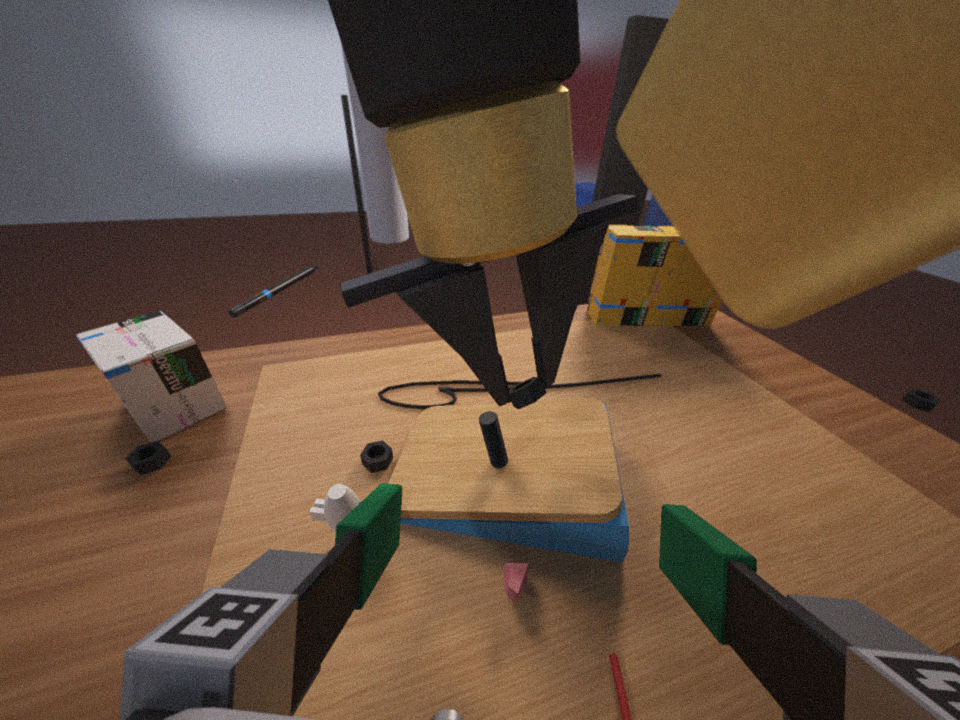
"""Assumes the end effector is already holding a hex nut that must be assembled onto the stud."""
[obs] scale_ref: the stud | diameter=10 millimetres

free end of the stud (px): [487, 417]
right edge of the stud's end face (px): [497, 415]
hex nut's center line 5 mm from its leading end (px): [525, 391]
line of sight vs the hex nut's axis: 78 degrees
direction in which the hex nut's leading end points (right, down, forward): [0.48, 0.87, 0.06]
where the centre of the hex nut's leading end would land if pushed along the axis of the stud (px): [531, 407]
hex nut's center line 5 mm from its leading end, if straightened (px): [528, 392]
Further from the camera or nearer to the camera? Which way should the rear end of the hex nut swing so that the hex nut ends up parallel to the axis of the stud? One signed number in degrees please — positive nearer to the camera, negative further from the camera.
28
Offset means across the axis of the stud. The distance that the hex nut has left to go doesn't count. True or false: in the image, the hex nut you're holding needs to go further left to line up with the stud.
True
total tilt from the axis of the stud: 32 degrees
